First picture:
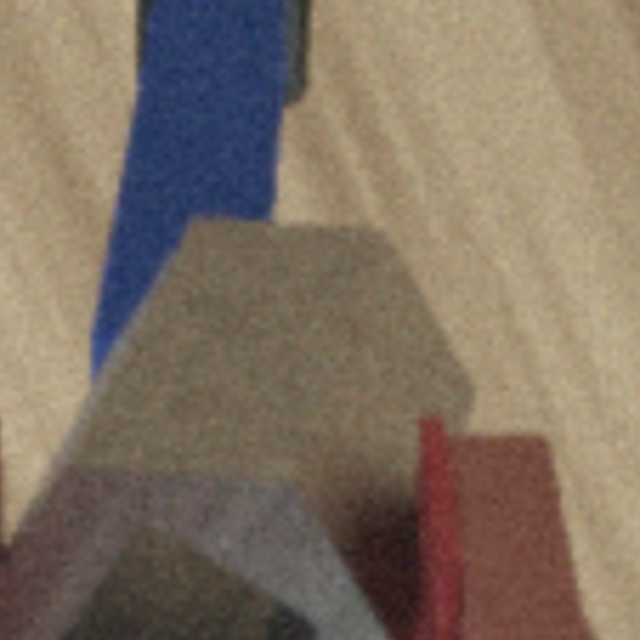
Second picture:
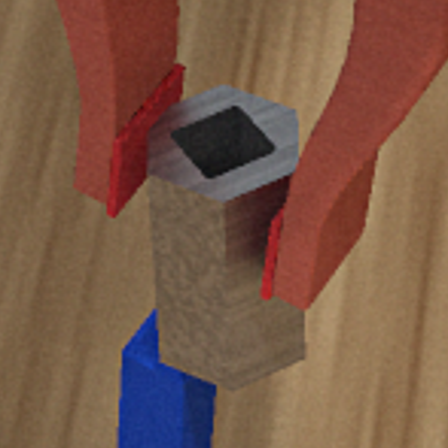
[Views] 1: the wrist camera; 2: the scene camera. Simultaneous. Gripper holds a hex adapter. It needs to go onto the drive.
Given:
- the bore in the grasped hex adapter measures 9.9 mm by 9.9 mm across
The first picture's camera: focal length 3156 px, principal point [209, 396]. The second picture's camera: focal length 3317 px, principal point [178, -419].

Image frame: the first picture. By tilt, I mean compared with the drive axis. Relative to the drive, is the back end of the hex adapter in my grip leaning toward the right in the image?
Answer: No
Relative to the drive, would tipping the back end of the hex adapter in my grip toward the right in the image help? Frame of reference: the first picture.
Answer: Yes
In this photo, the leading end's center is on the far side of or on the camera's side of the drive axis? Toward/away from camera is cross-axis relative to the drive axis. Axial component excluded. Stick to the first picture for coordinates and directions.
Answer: Camera's side
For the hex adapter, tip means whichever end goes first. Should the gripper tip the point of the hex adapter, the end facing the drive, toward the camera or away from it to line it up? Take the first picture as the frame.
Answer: Toward the camera
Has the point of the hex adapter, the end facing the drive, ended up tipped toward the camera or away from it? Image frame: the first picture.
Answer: Away from it
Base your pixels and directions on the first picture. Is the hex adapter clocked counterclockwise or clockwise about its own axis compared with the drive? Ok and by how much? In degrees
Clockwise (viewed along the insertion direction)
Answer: 30 deg clockwise
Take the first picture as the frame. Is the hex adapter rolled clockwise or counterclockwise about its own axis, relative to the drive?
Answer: Clockwise
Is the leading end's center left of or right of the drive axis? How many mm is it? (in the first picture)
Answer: 6 mm right
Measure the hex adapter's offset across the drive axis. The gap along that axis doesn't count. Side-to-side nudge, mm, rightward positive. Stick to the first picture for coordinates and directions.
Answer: -6 mm
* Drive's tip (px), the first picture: [171, 417]
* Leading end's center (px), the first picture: [289, 373]
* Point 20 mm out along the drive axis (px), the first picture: [148, 597]
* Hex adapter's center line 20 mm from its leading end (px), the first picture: [226, 533]
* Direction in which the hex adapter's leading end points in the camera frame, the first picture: [0.18, -0.41, 0.90]
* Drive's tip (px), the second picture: [171, 335]
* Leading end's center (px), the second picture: [232, 331]
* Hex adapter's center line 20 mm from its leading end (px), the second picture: [226, 215]
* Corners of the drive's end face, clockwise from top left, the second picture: [161, 301], [214, 328], [182, 370], [129, 342]
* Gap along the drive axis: 1 mm
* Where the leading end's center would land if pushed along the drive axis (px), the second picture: [232, 338]
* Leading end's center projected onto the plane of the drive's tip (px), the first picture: [290, 362]
